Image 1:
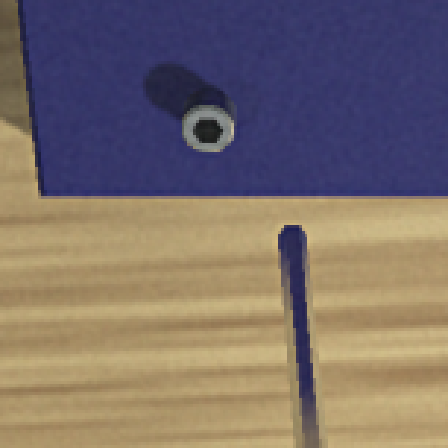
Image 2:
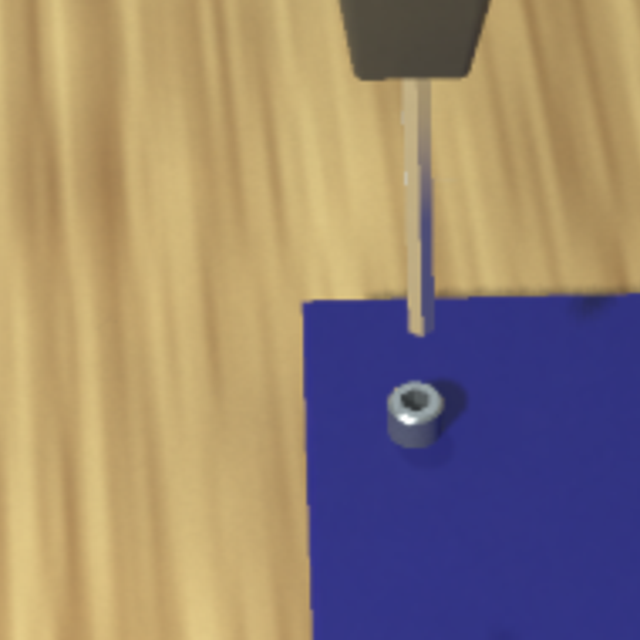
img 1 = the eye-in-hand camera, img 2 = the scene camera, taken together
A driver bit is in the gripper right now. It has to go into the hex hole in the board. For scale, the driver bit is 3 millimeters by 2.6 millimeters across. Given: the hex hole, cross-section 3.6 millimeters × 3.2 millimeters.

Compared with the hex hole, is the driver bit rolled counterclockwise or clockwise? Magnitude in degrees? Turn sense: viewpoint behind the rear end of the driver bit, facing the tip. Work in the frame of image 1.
Hard to tell from this view: probably between 20° clockwise and 10° counterclockwise. A closer look or another angle would help.
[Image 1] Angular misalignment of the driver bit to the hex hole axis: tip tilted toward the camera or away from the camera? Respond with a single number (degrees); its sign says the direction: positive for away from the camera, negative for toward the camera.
-2
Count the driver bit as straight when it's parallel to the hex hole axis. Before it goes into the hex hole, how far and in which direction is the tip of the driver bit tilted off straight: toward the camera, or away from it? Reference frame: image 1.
2° toward the camera
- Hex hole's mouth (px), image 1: (207, 130)
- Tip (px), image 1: (292, 234)
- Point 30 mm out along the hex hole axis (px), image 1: (192, 274)
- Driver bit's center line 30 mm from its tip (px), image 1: (308, 420)
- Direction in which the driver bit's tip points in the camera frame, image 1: [-0.06, -0.64, 0.77]
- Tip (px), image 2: (421, 326)
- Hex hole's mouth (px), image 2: (415, 400)
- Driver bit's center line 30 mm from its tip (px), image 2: (417, 122)
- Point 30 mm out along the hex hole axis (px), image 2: (421, 202)
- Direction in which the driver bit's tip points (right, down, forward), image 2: [0.04, 0.56, 0.83]
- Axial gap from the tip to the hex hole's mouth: 0.0220 m
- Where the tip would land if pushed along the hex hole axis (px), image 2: (417, 467)
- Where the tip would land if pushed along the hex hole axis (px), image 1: (294, 132)
